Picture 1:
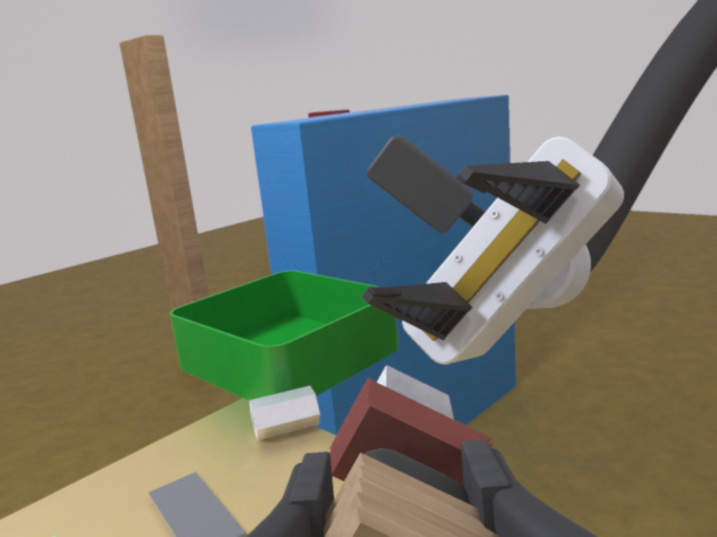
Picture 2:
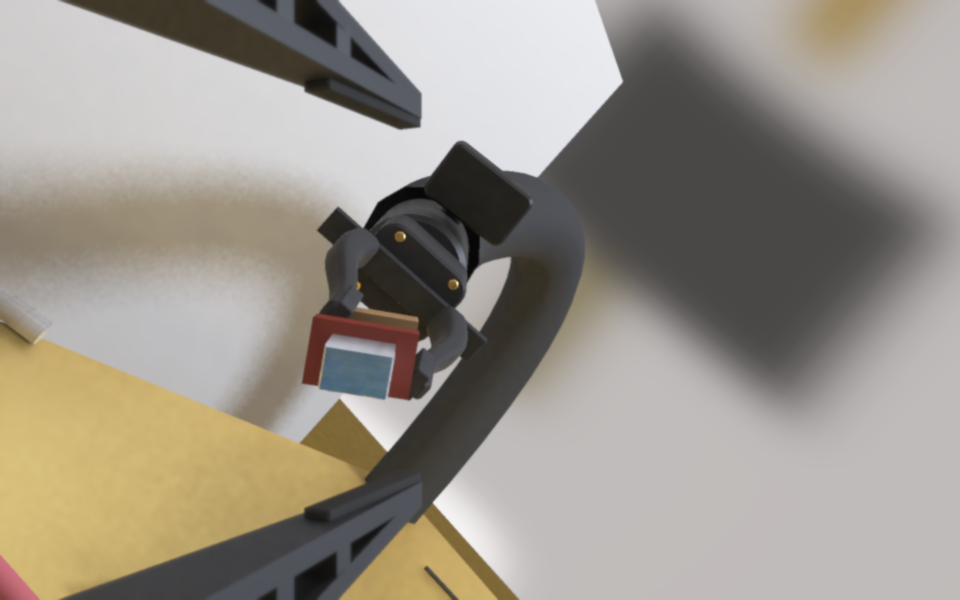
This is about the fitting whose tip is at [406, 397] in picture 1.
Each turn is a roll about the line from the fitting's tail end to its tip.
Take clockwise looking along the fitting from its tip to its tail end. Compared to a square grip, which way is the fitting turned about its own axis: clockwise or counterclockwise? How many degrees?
Counterclockwise, 32°

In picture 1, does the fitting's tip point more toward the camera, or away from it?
Away

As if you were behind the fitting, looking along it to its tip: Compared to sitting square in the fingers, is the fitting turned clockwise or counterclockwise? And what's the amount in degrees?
Clockwise, 32°
